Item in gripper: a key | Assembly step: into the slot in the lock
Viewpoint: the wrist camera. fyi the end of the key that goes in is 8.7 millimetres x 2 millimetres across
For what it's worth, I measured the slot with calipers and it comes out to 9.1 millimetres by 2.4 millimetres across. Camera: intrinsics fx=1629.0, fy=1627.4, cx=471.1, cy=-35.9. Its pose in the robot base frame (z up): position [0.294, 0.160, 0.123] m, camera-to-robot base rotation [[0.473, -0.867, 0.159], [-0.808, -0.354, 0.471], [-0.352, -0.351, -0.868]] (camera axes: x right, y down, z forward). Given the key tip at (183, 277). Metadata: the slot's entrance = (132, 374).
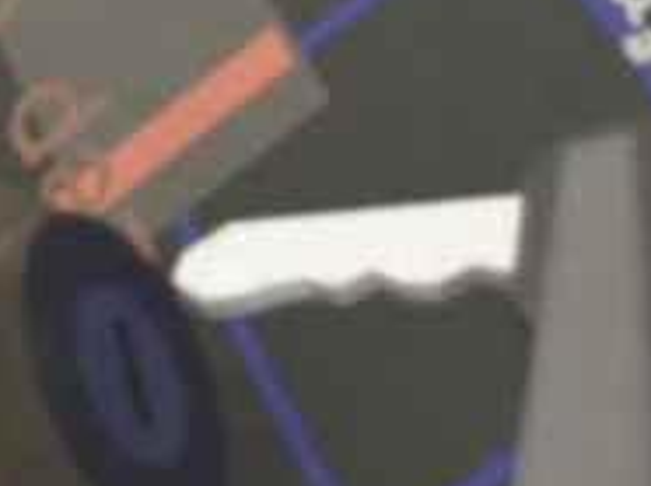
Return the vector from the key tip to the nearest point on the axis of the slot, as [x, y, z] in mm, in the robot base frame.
[-3.0, -3.7, -1.6]

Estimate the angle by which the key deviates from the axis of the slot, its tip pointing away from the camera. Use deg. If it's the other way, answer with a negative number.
1

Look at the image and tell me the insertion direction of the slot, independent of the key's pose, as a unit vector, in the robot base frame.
[-0.77, 0.63, 0.00]

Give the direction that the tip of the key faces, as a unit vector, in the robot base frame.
[-0.53, 0.84, 0.11]

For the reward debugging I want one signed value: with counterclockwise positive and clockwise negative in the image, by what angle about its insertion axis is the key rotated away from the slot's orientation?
-34°

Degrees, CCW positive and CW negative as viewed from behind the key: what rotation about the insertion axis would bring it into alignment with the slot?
34°

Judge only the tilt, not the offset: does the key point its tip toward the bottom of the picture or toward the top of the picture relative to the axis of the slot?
up

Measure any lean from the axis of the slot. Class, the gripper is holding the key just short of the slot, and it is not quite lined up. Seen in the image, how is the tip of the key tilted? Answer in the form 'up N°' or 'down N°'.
up 19°

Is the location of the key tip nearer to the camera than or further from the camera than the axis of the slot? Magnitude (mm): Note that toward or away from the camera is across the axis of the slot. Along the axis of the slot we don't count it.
further, 0.3 mm
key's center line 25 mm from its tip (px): (498, 248)
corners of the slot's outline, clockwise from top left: (110, 317), (127, 322), (154, 431), (137, 428)
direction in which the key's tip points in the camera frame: [-0.97, 0.13, 0.21]

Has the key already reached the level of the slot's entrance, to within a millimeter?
no
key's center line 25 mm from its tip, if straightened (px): (467, 138)
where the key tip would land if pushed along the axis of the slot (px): (107, 314)
